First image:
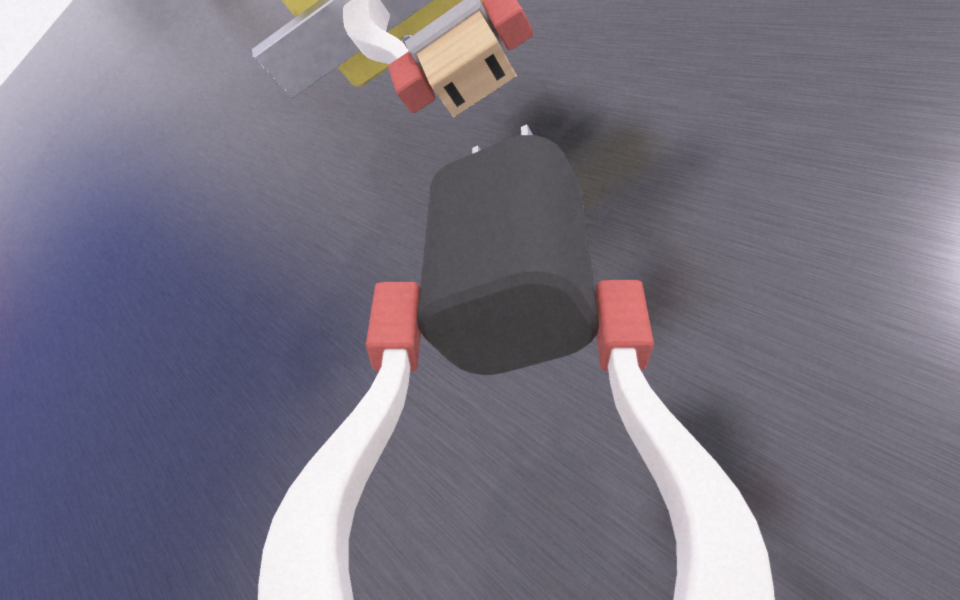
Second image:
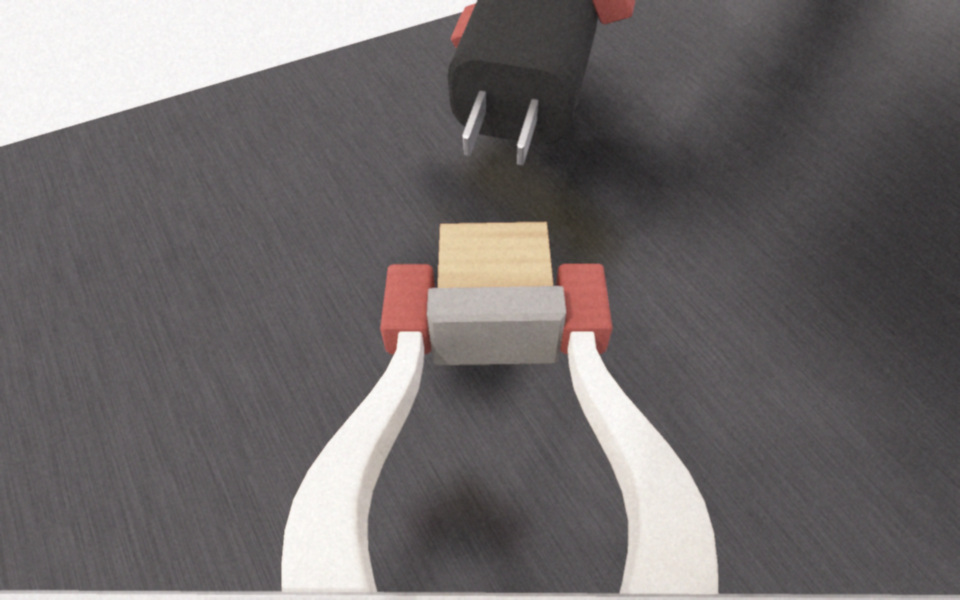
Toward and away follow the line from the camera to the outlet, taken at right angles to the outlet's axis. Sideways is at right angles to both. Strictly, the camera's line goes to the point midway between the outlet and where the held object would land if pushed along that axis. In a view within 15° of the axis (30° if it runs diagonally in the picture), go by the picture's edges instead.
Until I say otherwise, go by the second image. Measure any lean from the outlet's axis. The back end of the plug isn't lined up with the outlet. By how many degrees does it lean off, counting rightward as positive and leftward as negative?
+16°

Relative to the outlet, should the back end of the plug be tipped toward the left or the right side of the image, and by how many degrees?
Toward the left side, 16 degrees

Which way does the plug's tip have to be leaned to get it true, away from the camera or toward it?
Toward

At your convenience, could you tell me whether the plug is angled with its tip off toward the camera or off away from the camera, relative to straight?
Away

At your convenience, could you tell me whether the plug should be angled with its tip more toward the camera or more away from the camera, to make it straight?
Toward
